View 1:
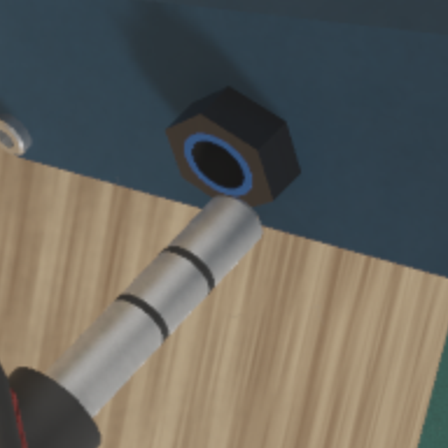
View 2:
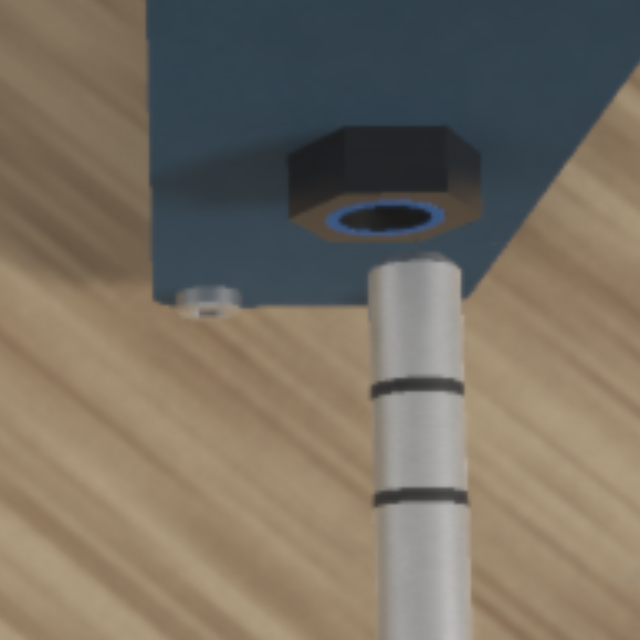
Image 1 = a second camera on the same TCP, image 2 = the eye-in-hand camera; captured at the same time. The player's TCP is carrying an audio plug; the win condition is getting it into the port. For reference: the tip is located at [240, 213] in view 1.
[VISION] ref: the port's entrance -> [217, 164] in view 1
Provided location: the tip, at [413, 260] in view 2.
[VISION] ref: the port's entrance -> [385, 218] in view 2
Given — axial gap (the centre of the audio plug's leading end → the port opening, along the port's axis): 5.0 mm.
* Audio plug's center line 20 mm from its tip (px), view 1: [120, 340]
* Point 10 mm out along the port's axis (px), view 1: [159, 222]

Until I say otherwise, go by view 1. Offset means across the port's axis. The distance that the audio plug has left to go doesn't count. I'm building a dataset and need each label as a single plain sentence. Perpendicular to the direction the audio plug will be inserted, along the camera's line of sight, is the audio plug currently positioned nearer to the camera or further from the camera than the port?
It is positioned nearer to the camera.
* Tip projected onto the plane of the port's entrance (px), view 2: [411, 191]
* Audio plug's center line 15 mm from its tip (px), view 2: [419, 472]
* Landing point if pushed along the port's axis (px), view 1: [269, 184]
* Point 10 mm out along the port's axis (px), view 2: [388, 350]
